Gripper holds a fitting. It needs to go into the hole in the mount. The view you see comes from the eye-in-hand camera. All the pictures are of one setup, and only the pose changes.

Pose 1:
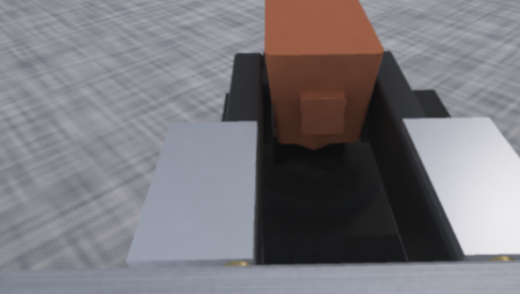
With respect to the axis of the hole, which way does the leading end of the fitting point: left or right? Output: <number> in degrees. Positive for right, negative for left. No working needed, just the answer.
0
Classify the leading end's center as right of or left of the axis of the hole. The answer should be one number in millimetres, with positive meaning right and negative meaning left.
0.0
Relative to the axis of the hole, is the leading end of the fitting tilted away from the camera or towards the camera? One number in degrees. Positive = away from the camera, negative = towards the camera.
0
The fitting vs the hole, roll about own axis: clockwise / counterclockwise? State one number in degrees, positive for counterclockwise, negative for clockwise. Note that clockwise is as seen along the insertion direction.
0
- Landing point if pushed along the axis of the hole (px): (310, 149)

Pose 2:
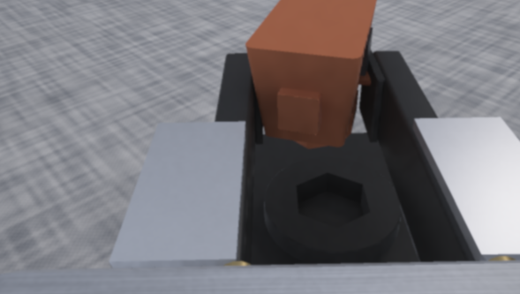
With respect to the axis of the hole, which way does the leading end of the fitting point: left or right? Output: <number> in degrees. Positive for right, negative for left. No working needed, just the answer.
0
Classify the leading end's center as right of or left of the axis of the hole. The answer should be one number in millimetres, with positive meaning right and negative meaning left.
-6.5
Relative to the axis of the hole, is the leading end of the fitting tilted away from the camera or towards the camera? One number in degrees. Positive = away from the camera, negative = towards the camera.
0
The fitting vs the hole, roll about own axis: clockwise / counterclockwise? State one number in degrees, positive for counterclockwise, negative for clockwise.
-16
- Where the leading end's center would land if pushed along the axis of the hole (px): (312, 202)

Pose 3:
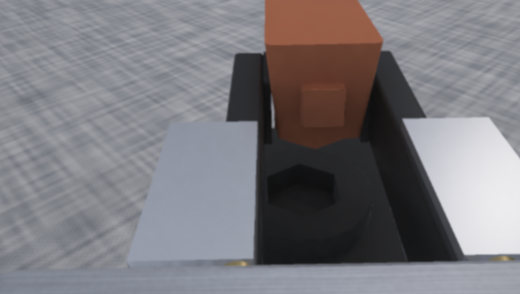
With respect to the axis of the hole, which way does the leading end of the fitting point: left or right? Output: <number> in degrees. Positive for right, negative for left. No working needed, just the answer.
0
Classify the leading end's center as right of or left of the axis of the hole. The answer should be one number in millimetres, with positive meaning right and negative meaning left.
2.6
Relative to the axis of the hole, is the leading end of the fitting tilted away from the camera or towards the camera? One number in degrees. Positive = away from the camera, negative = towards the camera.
-2
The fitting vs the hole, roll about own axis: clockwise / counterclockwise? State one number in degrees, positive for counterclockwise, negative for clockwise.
-1
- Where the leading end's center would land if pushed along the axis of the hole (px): (310, 195)

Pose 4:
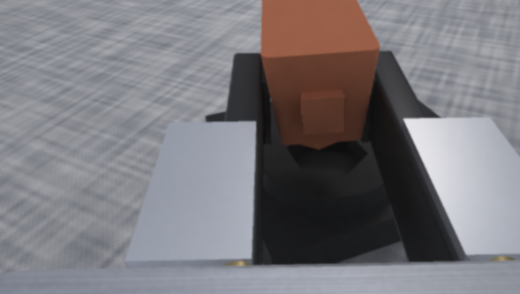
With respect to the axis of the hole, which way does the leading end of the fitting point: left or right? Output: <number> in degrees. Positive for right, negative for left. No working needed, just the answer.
3
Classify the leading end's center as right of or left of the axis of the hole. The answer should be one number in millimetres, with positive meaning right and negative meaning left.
-3.5
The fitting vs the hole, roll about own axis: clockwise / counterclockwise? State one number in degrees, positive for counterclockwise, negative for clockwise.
-20
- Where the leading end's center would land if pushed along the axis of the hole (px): (315, 165)

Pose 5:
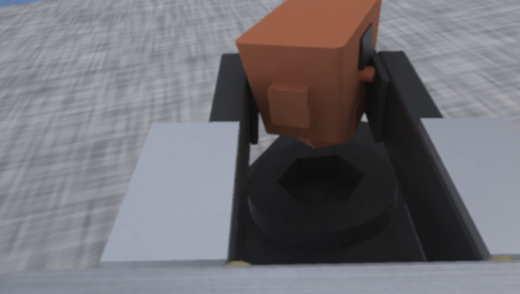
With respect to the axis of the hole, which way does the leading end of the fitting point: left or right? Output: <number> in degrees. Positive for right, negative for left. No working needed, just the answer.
0
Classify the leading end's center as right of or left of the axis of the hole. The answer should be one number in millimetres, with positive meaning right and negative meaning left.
2.1
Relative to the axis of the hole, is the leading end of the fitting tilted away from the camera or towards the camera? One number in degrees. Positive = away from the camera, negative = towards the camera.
0
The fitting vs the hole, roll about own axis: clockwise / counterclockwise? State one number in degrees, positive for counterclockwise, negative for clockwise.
8
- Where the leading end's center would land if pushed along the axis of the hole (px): (326, 170)

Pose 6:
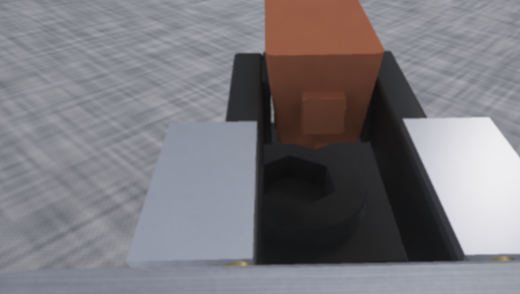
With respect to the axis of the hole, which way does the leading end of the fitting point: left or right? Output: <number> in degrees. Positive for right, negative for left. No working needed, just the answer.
4
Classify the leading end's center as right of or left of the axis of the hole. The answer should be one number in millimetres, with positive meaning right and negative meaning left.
3.3
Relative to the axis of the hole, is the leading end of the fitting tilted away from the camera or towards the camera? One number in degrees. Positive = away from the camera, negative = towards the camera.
4
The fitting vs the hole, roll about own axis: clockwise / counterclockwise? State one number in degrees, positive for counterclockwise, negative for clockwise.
-5
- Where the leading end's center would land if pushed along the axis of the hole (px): (305, 179)

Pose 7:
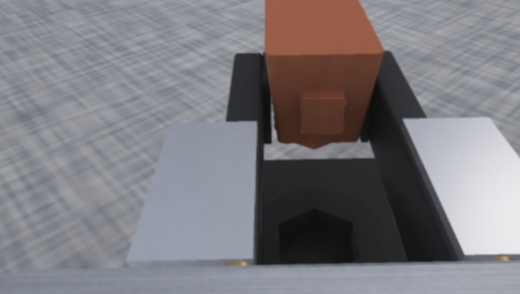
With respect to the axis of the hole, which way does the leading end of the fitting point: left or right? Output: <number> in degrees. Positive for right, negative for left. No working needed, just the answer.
0
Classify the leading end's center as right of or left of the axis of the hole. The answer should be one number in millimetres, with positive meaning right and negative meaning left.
-3.3
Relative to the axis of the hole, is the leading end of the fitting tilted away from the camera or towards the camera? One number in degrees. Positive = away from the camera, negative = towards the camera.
0
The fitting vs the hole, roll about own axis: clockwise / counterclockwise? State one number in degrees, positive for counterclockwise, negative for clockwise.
0
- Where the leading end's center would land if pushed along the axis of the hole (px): (309, 200)

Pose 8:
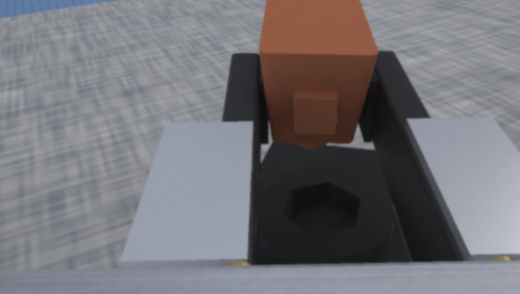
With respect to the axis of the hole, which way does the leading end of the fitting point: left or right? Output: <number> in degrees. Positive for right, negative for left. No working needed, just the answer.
-4
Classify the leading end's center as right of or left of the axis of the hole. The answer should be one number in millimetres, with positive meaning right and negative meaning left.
-3.7
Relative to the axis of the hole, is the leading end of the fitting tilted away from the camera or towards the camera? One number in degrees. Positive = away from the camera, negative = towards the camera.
4
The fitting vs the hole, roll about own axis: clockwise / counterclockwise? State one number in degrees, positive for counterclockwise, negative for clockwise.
14
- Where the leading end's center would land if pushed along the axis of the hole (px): (310, 204)
